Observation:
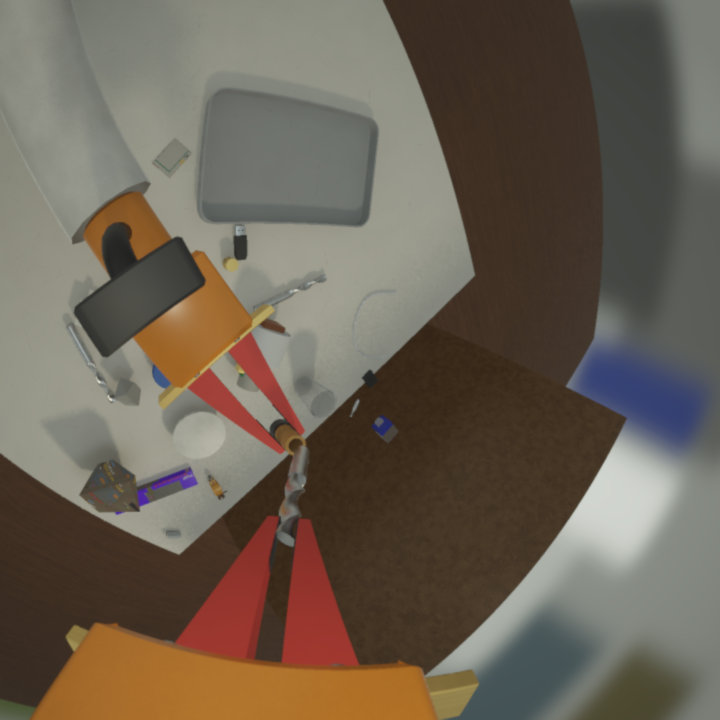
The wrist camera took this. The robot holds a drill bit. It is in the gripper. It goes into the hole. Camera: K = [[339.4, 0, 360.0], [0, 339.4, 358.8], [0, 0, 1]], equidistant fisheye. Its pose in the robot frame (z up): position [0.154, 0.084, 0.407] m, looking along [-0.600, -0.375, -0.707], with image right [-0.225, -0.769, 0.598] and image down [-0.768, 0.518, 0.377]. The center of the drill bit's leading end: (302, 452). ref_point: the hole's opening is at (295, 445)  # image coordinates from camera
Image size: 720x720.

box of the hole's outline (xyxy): [288, 438, 302, 452]
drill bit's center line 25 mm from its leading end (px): (299, 464)
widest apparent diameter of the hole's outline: 15 px
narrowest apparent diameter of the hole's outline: 13 px
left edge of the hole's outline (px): (288, 446)
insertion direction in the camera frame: [-0.49, -0.10, 0.87]
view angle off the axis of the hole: 27 degrees
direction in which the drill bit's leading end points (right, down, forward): [-0.10, -0.07, 0.99]
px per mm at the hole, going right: 1.3
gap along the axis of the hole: 9.2 mm
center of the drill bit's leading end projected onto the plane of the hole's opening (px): (297, 448)
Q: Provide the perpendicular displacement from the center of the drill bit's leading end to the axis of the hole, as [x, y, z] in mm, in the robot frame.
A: [2.8, 0.3, -1.0]
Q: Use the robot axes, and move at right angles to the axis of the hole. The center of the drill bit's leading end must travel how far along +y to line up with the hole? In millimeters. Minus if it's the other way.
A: 0.3
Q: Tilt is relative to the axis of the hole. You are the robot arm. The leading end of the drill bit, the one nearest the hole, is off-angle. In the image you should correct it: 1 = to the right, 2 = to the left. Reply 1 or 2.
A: 2
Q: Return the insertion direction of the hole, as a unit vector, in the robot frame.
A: [-0.33, 0.00, -0.94]
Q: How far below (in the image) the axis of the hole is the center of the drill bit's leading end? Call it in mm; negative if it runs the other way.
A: 2.4
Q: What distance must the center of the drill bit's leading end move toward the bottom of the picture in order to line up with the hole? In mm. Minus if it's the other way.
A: -2.4
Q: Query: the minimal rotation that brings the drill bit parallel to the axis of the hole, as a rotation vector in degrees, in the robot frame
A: [18, -13, -7]
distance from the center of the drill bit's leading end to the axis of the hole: 2.9 mm
